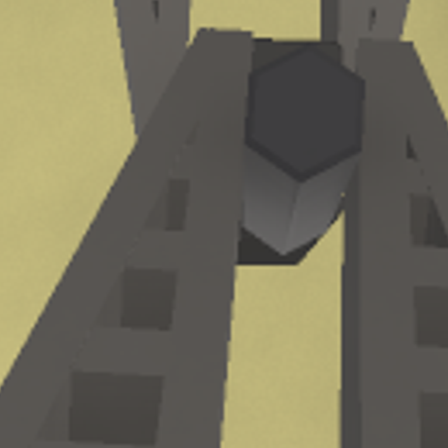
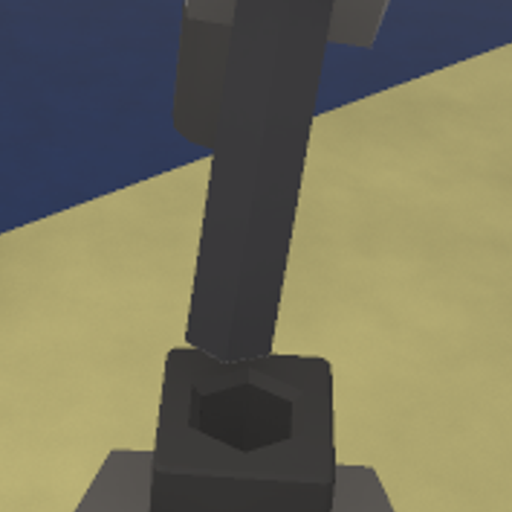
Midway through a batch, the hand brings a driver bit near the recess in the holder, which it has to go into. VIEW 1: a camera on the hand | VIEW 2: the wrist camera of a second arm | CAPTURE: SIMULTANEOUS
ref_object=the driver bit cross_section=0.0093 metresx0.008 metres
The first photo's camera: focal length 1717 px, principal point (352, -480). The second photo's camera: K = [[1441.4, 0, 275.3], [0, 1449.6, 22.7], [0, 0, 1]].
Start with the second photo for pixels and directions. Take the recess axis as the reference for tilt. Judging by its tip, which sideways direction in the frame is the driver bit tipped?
Left
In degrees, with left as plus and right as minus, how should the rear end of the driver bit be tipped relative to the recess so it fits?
+4°
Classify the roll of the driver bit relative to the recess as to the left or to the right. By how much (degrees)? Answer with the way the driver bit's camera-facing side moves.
Left, 3 degrees
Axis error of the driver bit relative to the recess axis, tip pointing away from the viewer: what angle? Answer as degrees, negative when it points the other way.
-2
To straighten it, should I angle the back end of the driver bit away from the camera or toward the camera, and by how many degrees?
Toward the camera, 2 degrees
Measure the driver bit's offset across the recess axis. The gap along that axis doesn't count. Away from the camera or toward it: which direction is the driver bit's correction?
Toward the camera.
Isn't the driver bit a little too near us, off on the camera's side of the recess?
No
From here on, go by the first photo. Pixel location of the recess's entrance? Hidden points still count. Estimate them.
(265, 126)
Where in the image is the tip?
(286, 203)
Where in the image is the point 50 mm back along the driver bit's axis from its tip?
(303, 121)
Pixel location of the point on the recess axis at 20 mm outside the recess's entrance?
(285, 83)
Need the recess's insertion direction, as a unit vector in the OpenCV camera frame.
[-0.13, 0.49, 0.86]
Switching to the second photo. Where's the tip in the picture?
(228, 338)
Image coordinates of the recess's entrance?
(247, 408)
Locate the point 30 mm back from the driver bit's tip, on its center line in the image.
(277, 44)
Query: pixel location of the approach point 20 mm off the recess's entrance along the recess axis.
(263, 214)
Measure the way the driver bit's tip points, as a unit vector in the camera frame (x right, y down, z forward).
[-0.15, 0.92, 0.37]
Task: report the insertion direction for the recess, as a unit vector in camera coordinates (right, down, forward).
[-0.08, 0.91, 0.40]
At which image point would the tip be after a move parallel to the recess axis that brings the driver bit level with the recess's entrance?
(227, 355)
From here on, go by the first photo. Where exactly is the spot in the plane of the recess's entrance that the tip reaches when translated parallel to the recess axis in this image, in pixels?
(284, 206)
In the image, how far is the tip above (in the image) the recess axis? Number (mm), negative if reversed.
-7.5
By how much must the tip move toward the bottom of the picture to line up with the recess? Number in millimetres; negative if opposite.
-7.5
